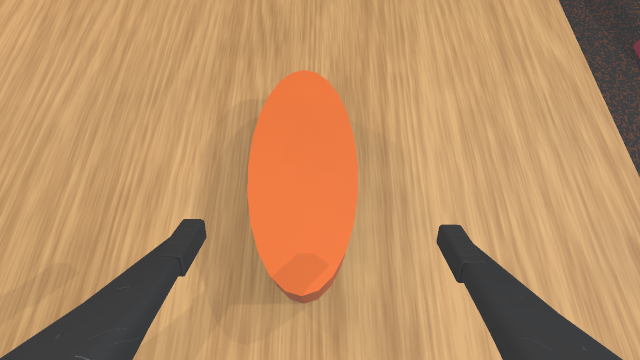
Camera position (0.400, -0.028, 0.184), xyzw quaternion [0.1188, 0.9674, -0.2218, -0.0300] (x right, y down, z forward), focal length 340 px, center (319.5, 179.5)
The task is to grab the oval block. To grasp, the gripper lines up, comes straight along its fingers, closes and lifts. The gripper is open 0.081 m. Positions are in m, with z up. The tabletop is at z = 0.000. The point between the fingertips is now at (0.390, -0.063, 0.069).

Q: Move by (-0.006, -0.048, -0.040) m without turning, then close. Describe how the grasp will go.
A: It's held firmly, and lifts cleanly.
